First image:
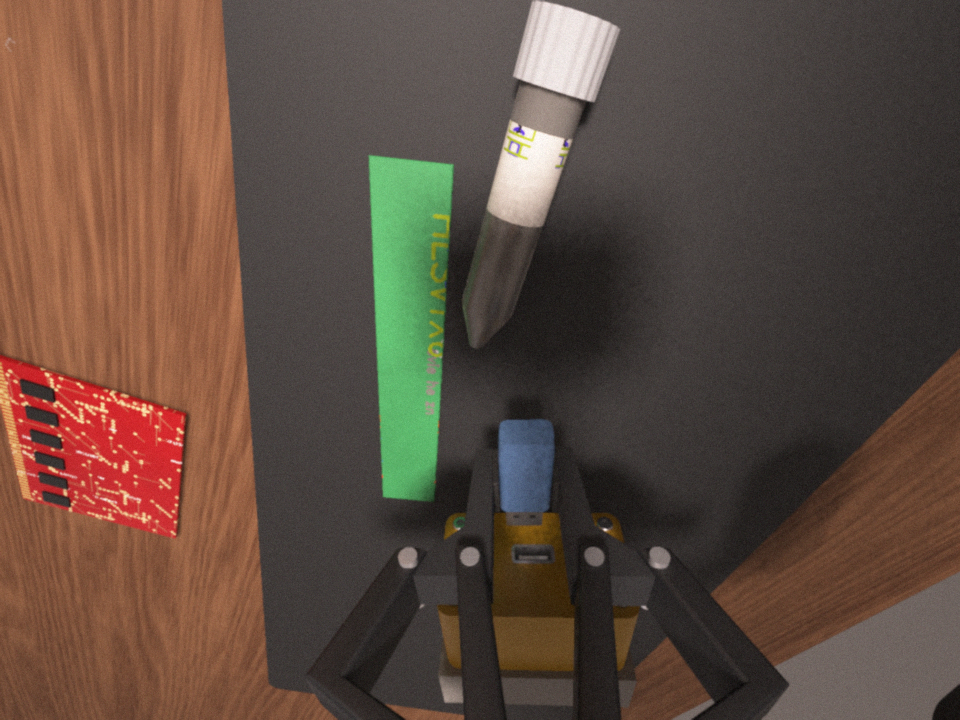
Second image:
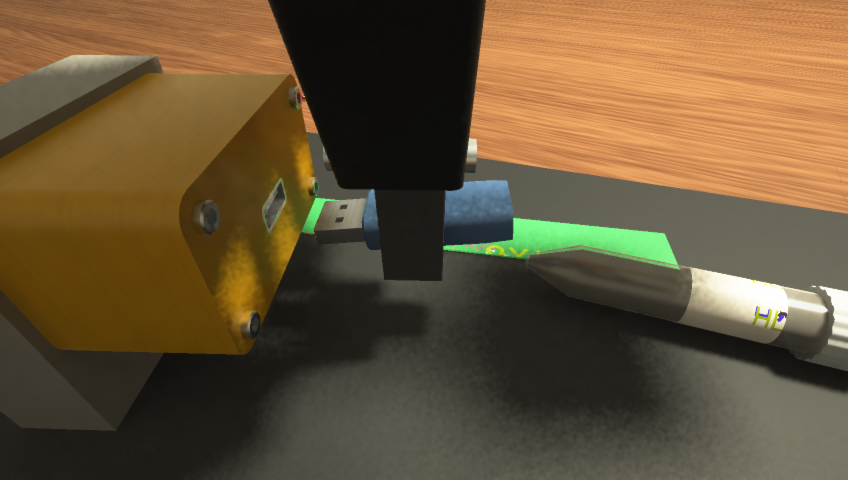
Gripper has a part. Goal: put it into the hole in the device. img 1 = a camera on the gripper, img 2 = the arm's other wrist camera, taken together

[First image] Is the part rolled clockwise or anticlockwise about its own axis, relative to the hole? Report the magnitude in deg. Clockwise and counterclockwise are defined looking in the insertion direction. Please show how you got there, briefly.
Across its tip, its midline runs from [506, 519] to [541, 519]
Matched to the hole, that would run from [506, 519] to [541, 519]
So it's rolled about 0°
Final answer: 0°
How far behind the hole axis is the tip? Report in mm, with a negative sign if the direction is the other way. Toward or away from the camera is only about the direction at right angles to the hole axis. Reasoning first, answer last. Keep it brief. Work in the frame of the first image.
The first image: tip at [523, 519], hole at [533, 553]
The second image: tip at [321, 222], hole at [275, 204]
Let g be the gap along the axis, d the offset away from the first image's camera, and s the offset to the right in the first image
s ≈ -3.2 mm
In the first image it looks 10.5 mm out along the axis: 0.54 g + 0.84 d + 0.01 s = 10.5
In the second image it looks 10.6 mm out along the axis: 0.93 g + 0.19 d - 0.31 s = 10.6
Solving: g = 8.9 mm, d = 6.8 mm
Final answer: 6.8
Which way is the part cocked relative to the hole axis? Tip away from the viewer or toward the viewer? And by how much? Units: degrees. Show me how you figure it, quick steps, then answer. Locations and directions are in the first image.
Tip at [523, 519]
30 mm back along its center line: [525, 466]
If it were straight, that would be at [523, 457]
The difference has a component of 8.1 px toward the viewer
At about 2.49 px/mm, that's 8.1 / 2.49 = 3.3 mm
Its rear end leans asin(3.3 / 30) = 6° that way, so its tip points away from the viewer
Final answer: away, 6°
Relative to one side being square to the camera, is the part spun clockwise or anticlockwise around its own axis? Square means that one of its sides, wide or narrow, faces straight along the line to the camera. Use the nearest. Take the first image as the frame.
anticlockwise
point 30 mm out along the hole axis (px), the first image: [534, 495]
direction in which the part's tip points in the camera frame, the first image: [0.05, 0.76, 0.65]
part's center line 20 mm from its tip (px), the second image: [401, 216]
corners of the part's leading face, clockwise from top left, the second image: [324, 200], [329, 215], [317, 245], [312, 230]
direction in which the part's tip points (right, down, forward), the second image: [-0.99, 0.06, 0.11]
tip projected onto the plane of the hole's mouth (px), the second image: [285, 221]
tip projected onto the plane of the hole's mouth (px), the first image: [523, 535]
